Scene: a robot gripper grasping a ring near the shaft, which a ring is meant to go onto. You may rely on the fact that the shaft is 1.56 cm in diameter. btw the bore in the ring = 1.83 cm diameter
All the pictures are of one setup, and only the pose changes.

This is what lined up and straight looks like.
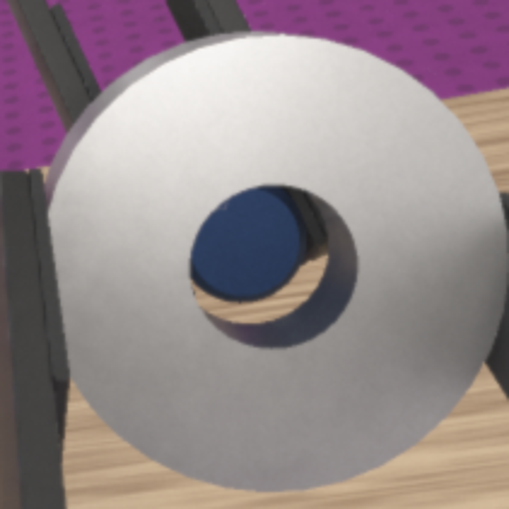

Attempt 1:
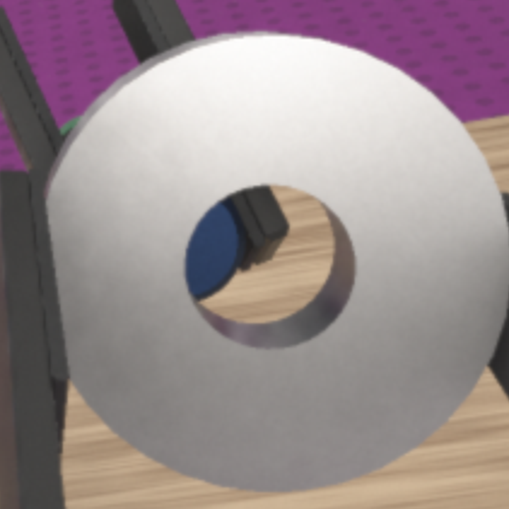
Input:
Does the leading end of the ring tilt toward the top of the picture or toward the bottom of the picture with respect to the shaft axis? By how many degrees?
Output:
2° up

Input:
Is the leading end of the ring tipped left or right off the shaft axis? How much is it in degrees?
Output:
5° right

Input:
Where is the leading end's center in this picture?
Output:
(253, 247)

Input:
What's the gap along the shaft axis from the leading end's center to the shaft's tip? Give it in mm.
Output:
Can't tell exactly when looking along the axis: probably 0 to 12 mm. A side view would help.

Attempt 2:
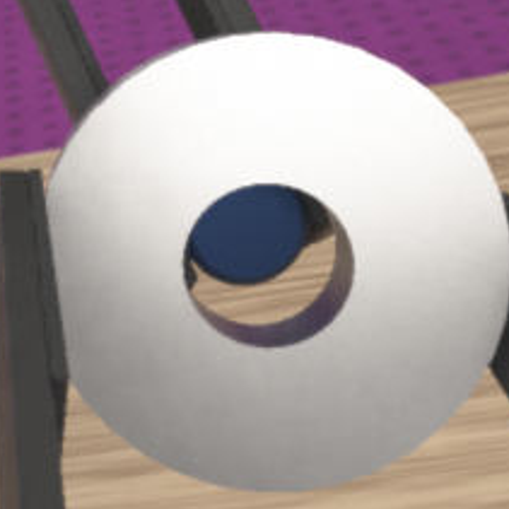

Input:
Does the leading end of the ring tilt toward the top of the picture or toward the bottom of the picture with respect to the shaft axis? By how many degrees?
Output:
2° down

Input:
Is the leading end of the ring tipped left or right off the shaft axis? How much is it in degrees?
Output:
6° right

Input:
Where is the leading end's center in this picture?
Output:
(254, 247)

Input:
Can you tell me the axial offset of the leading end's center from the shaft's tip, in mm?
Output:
3.3

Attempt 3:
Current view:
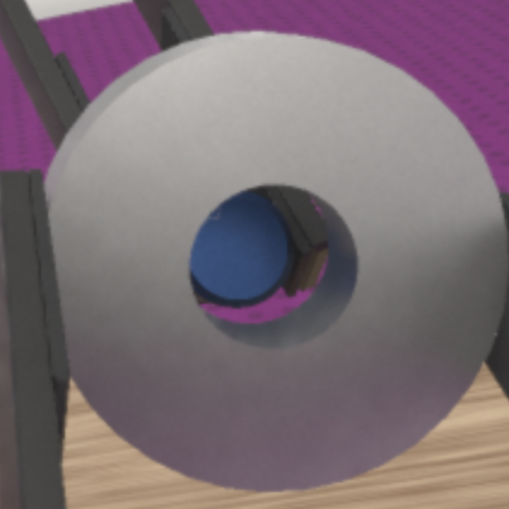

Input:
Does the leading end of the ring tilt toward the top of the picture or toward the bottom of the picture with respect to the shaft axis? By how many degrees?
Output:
11° up

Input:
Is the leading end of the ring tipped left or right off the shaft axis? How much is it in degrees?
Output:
0°

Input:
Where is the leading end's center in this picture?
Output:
(249, 246)

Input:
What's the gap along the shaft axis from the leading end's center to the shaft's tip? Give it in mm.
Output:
Can't tell exactly when looking along the axis: probably 9 to 28 mm. A side view would help.

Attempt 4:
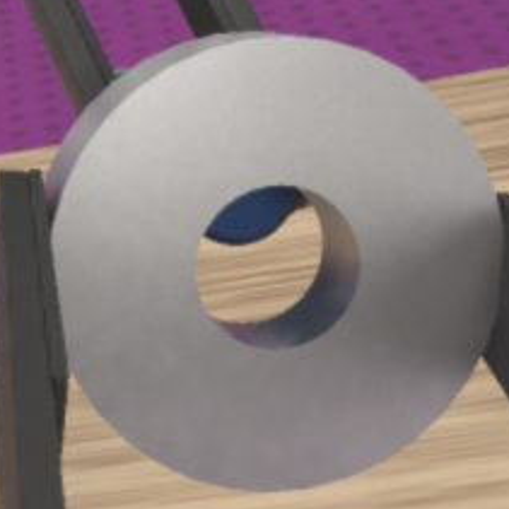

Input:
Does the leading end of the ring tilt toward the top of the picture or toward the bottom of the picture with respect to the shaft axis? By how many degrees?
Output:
0°

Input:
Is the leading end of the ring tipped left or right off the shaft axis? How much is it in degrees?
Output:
4° left

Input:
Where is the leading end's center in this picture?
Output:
(246, 246)

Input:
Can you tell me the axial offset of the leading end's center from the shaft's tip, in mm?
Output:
13.0

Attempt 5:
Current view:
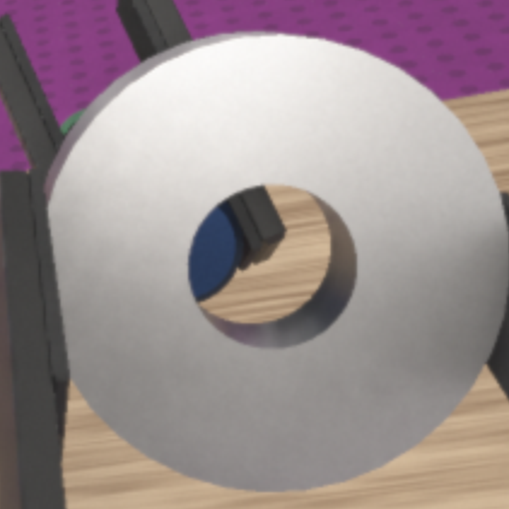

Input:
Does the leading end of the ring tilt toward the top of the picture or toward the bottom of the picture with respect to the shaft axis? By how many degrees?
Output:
0°

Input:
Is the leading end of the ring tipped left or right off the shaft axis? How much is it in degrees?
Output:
1° right

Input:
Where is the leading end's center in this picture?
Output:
(251, 247)

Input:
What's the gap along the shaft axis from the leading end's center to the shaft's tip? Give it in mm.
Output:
Can't tell exactly when looking along the axis: probably 0 to 17 mm. A side view would help.

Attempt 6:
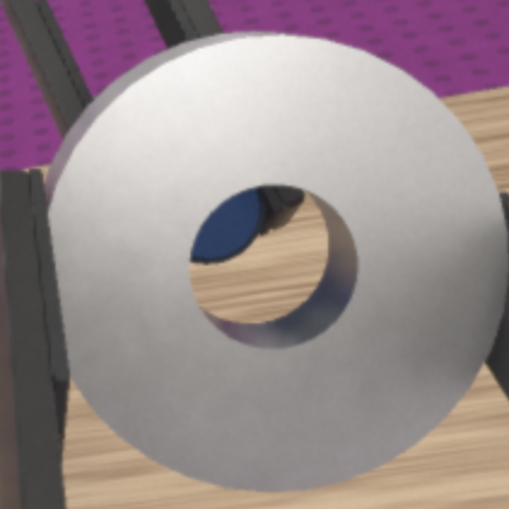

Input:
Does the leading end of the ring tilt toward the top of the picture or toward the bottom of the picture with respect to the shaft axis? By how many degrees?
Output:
0°

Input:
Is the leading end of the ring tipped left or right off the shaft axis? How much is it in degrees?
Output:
0°

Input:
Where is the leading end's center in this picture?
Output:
(249, 246)

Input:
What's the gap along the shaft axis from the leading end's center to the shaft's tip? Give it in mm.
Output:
Can't tell exactly when looking along the axis: probably 12 to 32 mm. A side view would help.

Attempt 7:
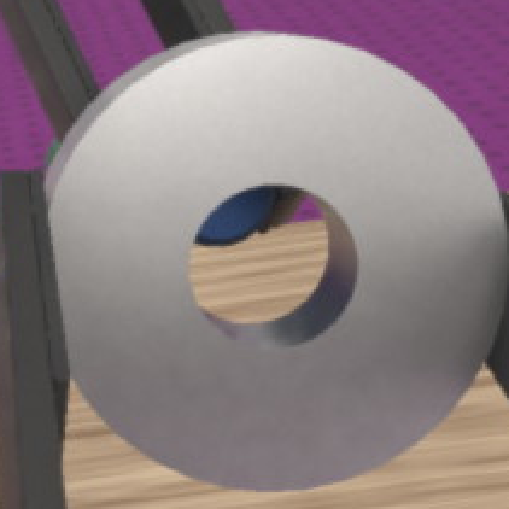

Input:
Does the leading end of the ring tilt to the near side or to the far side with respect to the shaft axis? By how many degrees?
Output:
2° to the far side

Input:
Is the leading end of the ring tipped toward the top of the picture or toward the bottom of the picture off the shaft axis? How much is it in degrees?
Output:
7° up

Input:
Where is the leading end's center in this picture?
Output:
(249, 246)

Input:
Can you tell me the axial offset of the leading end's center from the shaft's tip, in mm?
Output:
12.8
